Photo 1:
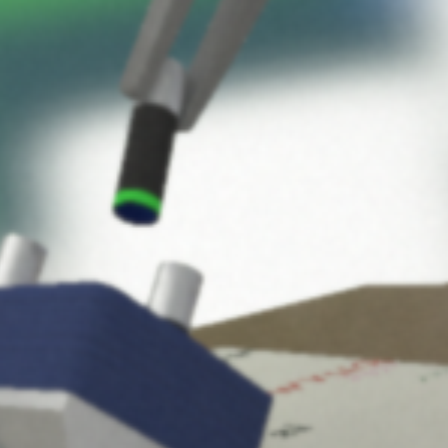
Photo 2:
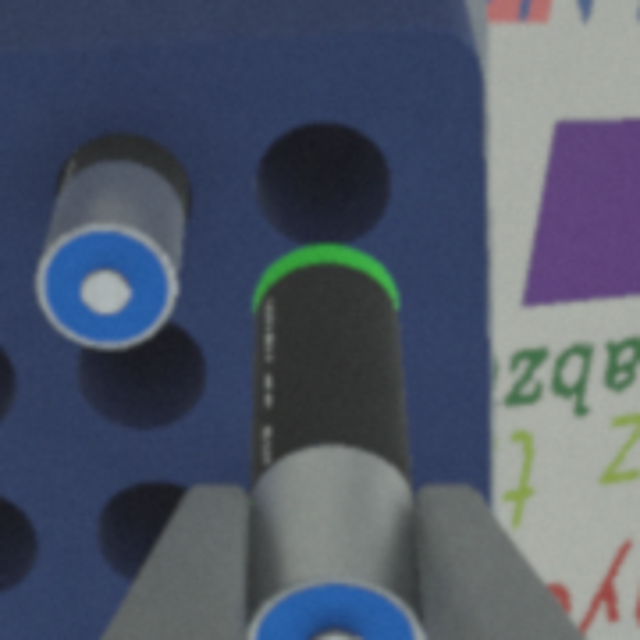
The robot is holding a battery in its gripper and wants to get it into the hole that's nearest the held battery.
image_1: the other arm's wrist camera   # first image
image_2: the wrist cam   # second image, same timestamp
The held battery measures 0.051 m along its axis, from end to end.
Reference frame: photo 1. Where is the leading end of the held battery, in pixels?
(135, 215)

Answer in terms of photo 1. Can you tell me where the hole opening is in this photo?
(106, 313)

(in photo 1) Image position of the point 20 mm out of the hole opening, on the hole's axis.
(127, 245)

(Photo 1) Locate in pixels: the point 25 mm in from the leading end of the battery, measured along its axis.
(150, 139)

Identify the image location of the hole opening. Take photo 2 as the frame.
(323, 185)

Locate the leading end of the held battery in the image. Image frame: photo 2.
(325, 304)

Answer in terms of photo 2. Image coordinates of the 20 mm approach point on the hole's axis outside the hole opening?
(325, 260)

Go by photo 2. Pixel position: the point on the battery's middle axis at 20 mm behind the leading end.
(328, 423)

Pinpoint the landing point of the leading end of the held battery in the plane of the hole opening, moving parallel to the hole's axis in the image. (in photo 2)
(322, 189)

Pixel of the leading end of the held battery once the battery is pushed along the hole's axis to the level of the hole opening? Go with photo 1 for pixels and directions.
(105, 313)

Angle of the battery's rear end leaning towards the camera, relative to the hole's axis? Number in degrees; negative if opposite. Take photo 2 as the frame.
-7

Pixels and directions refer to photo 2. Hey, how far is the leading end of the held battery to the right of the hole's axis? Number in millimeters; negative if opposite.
-0.1

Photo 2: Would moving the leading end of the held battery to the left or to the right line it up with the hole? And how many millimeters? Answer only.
Right, 0.1 mm
